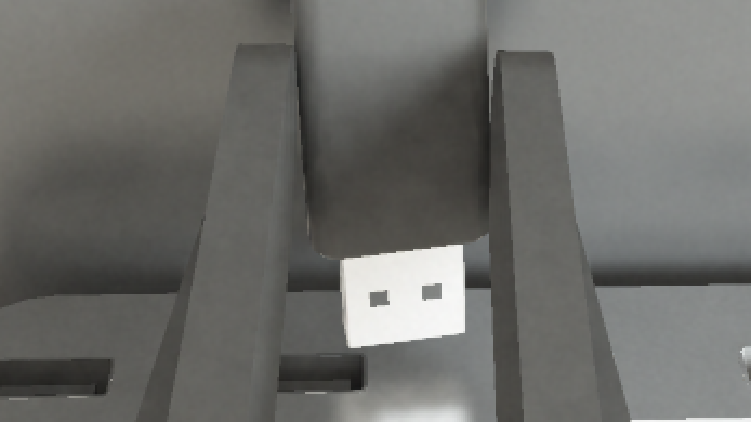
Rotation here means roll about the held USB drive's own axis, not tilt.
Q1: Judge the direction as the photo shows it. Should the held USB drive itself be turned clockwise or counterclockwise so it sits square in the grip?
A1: clockwise
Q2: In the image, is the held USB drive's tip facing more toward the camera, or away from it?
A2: away
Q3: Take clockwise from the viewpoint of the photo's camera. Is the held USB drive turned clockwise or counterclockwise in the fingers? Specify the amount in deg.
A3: 9° counterclockwise
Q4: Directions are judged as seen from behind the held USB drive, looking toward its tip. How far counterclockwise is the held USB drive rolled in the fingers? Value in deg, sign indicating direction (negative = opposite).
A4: 9
